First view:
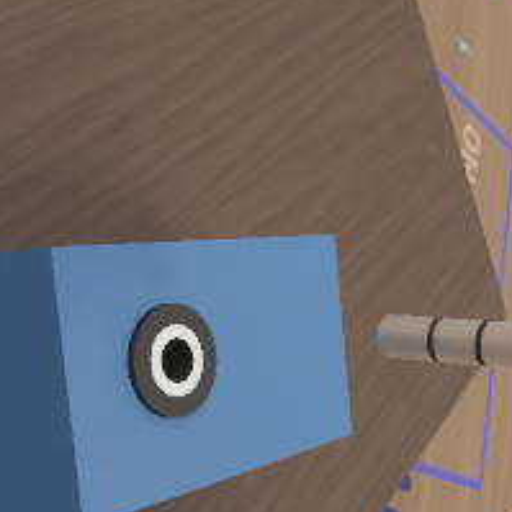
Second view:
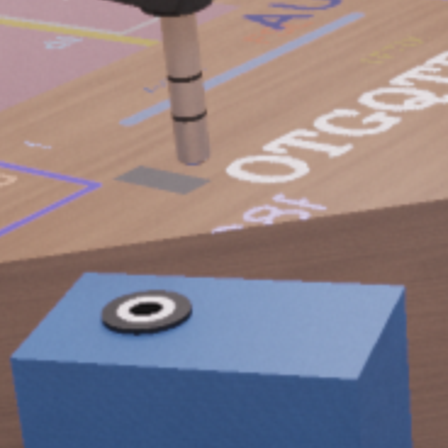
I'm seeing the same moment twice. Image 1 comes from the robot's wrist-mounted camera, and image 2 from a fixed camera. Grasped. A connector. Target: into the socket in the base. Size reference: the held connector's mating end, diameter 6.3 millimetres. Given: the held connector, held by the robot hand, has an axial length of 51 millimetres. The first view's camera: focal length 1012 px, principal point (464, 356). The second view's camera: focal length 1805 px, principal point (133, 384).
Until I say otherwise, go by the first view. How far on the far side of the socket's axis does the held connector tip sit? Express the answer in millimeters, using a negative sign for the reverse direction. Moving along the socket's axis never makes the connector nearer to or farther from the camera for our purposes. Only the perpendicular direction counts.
+12
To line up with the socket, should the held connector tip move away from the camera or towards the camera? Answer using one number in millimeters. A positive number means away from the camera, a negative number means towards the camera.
-12
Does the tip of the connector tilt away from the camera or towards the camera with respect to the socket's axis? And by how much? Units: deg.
2° towards
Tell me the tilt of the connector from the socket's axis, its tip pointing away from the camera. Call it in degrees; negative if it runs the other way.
-2
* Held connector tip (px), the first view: (383, 335)
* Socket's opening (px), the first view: (177, 360)
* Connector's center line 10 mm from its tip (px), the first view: (443, 339)
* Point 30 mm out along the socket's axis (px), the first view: (340, 358)
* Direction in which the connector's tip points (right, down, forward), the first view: [-0.90, -0.08, 0.44]
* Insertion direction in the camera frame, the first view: [-0.88, 0.01, 0.47]
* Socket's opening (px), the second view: (146, 309)
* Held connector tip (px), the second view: (194, 160)
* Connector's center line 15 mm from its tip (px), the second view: (185, 83)
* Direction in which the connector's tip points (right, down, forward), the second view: [0.12, 0.84, 0.53]
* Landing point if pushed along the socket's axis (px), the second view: (209, 307)
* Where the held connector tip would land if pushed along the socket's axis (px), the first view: (229, 339)
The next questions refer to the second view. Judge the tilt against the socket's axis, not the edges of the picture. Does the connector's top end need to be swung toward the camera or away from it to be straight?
The top end needs to be swung away from the camera.
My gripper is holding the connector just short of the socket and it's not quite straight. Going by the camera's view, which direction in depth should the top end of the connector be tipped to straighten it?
Away from the camera
